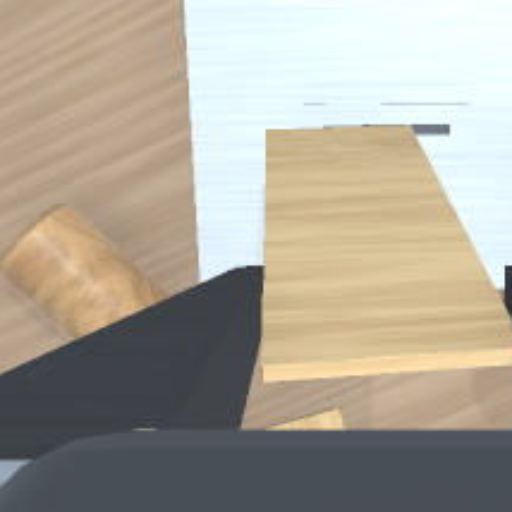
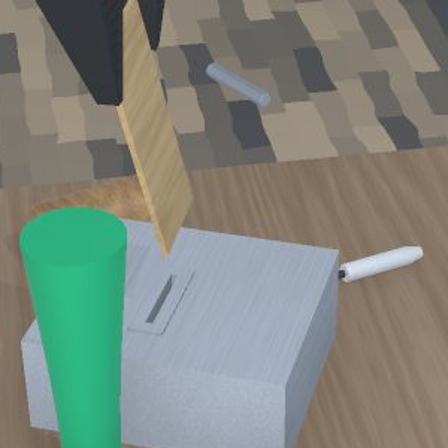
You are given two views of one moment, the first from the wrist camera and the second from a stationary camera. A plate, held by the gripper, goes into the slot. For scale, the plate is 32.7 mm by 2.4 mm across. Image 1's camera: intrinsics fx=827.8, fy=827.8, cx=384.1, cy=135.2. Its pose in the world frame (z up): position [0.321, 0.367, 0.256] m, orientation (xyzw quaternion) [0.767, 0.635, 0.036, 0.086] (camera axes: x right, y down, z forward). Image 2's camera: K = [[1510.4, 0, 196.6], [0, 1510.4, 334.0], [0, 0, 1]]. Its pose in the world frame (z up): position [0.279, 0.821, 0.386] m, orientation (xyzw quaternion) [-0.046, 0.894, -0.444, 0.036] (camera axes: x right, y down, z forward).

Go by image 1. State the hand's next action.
Swing the plate's back end 10° to the left and 8° toward the top of the picture, pivoting on its tip. Move the plate 9.3 mm to the right and 4.4 mm toward the bottom of the picture. Then guide it straight in.
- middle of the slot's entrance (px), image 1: [386, 130]
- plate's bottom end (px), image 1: [338, 131]
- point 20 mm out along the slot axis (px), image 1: [381, 144]
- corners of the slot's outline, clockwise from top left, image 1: [322, 125], [449, 124], [449, 135], [323, 136]
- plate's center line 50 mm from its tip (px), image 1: [361, 222]
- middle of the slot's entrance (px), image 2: [162, 298]
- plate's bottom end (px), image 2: [178, 226]
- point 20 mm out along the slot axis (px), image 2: [160, 255]
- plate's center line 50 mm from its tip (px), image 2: [147, 122]
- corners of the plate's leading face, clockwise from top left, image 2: [187, 198], [193, 198], [168, 255], [162, 255]
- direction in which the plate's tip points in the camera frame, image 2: [0.21, 0.69, 0.69]
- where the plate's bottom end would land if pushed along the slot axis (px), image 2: [180, 286]
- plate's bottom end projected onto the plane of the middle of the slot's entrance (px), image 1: [350, 113]

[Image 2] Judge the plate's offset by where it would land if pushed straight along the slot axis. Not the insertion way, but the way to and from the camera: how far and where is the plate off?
7.3 mm too far from the camera

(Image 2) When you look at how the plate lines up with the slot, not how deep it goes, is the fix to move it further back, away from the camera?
No

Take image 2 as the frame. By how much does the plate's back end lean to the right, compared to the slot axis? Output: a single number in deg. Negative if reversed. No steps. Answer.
-11

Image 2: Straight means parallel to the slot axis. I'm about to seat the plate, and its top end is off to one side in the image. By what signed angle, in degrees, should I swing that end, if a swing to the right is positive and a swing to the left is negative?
11°
